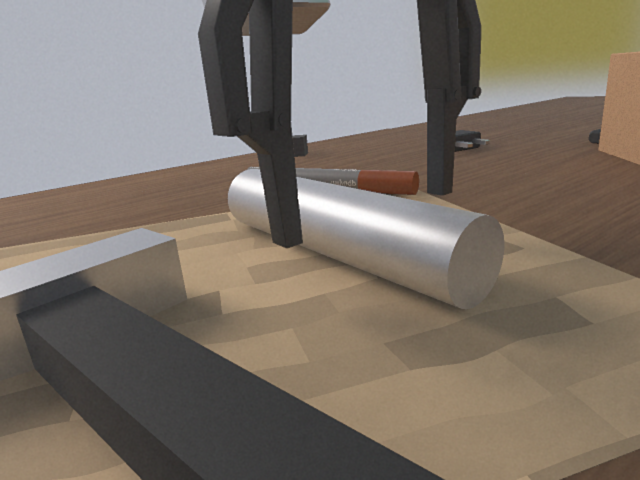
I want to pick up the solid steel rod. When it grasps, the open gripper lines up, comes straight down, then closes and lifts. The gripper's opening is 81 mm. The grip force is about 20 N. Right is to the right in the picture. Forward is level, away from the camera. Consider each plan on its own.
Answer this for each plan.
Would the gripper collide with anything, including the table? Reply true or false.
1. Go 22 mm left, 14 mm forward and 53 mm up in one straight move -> false
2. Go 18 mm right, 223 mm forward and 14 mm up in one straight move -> true
